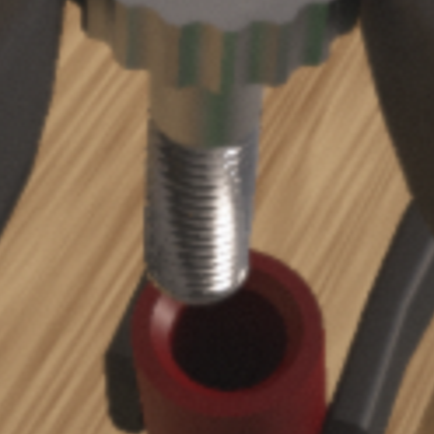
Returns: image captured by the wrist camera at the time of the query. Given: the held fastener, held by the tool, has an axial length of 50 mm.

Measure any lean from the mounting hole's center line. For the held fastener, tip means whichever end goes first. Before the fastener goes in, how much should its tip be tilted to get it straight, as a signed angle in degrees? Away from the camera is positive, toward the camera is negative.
-3.4°
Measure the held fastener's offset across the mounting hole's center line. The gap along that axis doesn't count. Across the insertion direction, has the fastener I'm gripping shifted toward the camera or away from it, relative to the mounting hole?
It has shifted away from the camera.
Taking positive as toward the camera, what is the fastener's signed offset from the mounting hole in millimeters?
-2.5 mm
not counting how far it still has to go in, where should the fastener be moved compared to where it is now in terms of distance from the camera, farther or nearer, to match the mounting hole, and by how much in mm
nearer, 2.5 mm
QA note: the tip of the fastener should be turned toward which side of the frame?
Right
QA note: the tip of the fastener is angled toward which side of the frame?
Left
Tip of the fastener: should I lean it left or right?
Right.
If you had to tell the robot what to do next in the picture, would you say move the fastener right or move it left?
I'd say move it right.
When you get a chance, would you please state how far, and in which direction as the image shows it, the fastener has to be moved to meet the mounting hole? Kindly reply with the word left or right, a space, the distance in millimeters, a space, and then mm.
right 2.3 mm
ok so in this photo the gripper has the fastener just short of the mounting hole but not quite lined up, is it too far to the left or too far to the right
too far to the left
